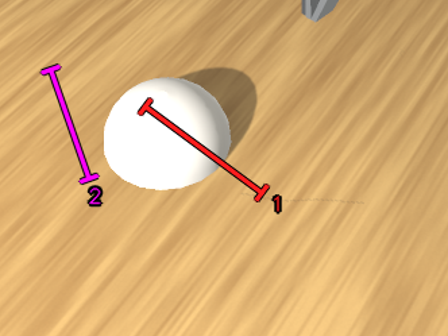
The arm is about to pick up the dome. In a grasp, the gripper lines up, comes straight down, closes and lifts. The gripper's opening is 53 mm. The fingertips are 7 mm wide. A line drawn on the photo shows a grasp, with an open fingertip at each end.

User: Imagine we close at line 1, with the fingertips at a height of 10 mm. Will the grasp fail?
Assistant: Yes
